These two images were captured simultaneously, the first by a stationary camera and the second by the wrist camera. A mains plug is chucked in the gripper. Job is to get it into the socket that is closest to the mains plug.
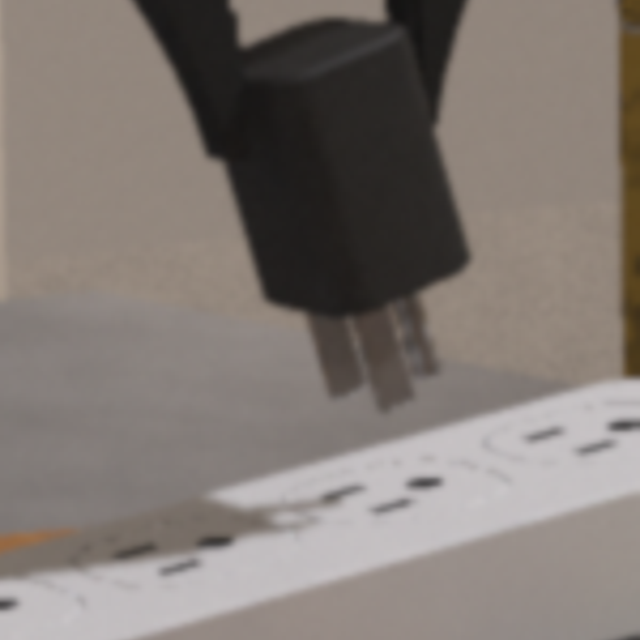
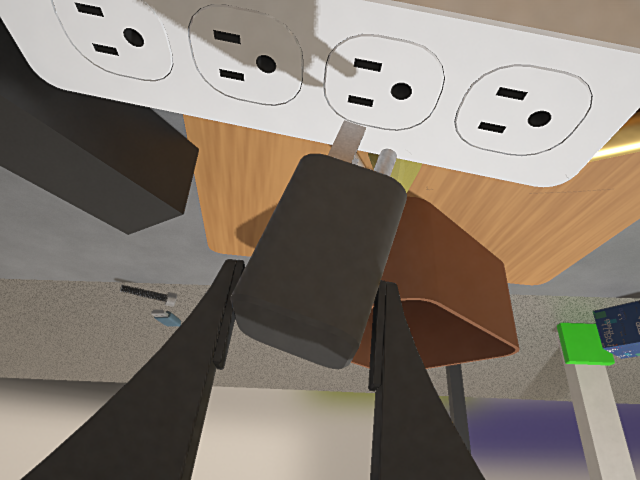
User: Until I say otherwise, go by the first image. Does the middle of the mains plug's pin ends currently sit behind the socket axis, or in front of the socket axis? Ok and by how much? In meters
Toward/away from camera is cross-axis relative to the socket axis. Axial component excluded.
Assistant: 0.0045 m in front
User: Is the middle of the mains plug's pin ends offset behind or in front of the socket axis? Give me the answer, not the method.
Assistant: in front
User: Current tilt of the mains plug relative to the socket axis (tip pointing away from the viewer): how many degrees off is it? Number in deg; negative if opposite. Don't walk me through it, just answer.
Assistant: 4
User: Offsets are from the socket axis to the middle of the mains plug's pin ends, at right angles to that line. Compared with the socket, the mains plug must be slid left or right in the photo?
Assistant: Left
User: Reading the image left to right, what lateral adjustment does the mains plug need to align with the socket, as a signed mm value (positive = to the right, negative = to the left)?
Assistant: -3.2 mm
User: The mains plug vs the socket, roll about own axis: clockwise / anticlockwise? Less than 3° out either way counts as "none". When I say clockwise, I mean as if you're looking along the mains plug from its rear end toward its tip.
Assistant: none
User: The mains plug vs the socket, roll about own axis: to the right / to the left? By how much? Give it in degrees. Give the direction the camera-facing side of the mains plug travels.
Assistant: 0°
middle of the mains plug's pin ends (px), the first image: (398, 388)
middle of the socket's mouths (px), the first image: (393, 491)
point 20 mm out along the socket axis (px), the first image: (375, 373)
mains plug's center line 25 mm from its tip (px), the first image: (356, 244)
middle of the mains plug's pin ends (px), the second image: (369, 147)
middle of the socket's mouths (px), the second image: (381, 87)
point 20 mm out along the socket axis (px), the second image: (371, 137)
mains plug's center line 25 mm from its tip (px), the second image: (340, 216)
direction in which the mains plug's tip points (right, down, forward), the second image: [0.34, -0.81, 0.48]
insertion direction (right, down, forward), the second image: [0.20, -0.85, 0.48]
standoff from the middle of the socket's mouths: 0.0183 m
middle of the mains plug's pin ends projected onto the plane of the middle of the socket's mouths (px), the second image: (377, 102)
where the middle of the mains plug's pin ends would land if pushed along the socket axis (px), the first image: (415, 497)
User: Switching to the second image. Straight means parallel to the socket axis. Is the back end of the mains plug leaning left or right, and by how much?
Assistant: Left, 8°
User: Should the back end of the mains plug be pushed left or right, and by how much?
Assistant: Right, 8°
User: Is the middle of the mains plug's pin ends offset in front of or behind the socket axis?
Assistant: behind
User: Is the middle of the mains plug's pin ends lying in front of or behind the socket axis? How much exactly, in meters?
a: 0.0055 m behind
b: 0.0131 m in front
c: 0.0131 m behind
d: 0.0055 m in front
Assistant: a
